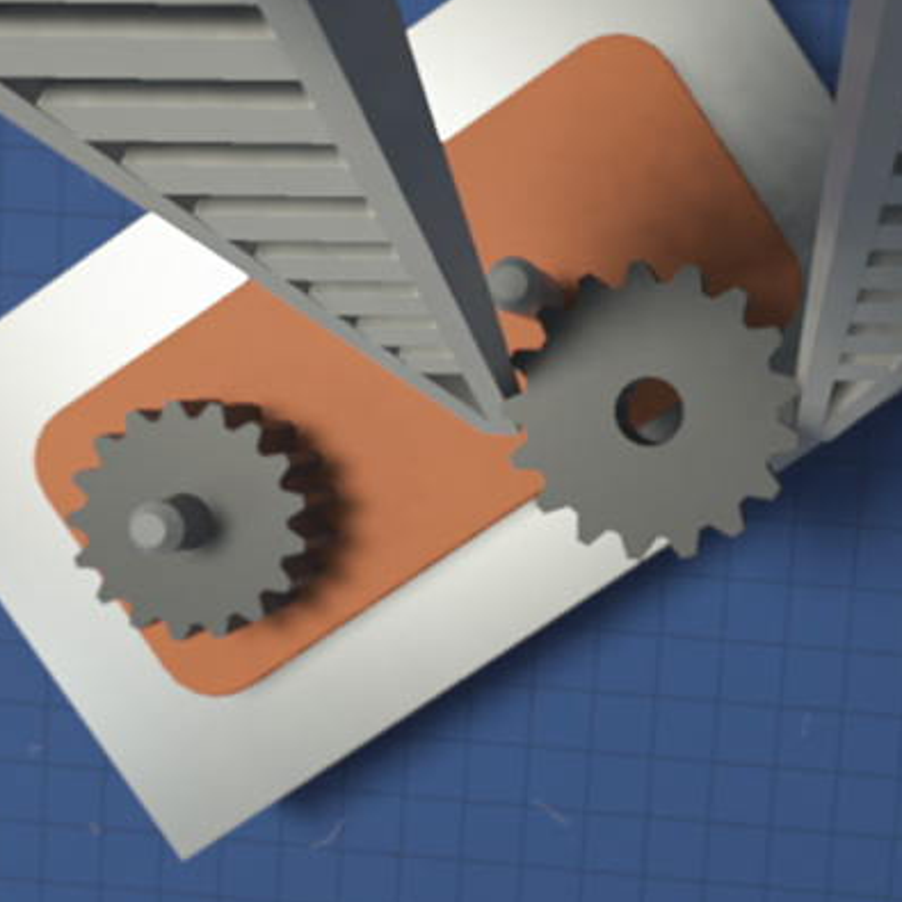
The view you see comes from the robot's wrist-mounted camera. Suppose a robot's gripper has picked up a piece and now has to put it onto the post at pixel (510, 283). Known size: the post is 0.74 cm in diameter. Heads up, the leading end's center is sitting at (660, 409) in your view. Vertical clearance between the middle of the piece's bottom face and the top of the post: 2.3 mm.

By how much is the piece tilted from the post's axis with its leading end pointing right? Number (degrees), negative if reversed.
2

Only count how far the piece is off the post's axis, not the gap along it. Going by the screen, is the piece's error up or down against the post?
The error is down on the screen.

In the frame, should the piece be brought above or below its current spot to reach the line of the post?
Above

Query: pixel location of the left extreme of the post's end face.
(492, 283)

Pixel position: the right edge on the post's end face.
(527, 283)

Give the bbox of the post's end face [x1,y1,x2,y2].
[492, 265, 527, 300]

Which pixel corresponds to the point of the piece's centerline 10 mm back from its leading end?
(649, 411)

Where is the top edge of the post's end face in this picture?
(509, 265)

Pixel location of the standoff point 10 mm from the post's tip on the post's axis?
(487, 272)

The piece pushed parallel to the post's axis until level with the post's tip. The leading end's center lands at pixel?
(661, 409)

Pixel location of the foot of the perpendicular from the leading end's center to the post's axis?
(505, 280)

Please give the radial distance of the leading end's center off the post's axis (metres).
0.025
